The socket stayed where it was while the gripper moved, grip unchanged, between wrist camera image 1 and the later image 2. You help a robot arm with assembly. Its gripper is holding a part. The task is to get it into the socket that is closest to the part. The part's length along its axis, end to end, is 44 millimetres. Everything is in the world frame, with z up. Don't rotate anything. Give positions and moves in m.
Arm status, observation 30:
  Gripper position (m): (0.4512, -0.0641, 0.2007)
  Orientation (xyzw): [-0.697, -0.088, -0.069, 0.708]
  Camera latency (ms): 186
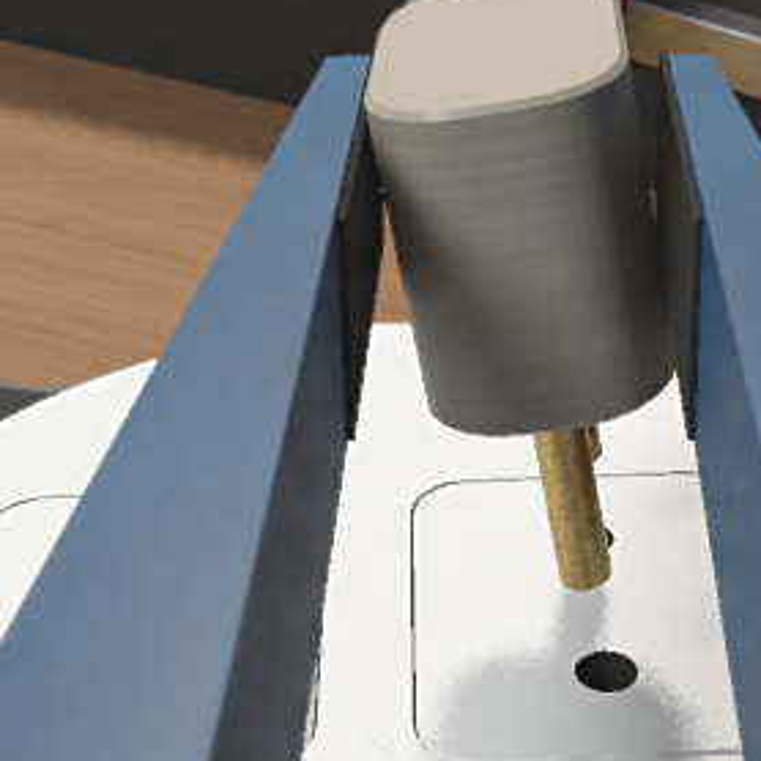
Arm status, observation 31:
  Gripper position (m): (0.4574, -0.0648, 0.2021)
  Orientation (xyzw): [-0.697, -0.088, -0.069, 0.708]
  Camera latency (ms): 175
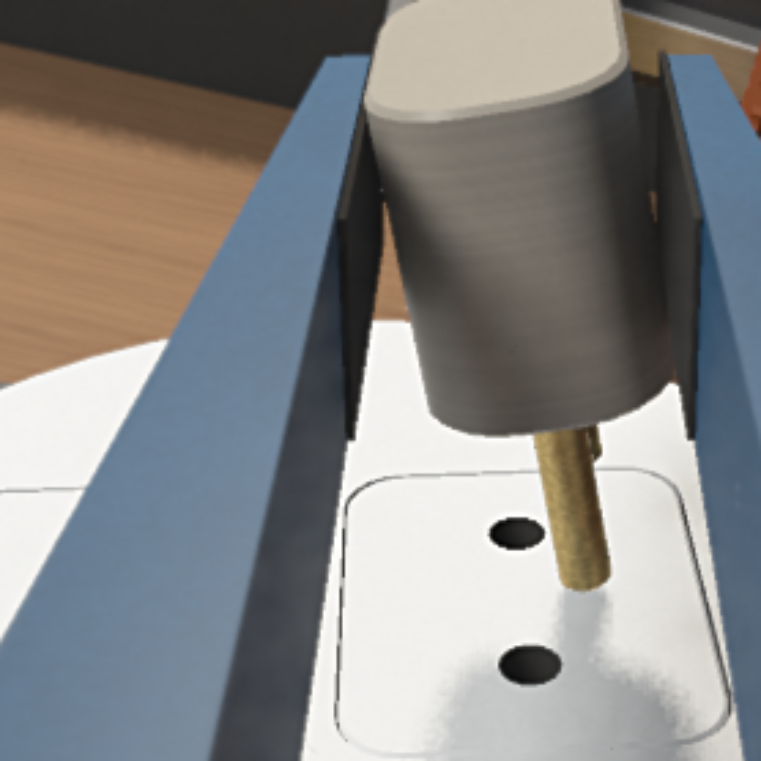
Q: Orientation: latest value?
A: [-0.697, -0.088, -0.069, 0.708]
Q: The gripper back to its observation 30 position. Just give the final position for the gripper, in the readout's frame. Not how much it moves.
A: (0.4512, -0.0641, 0.2007)
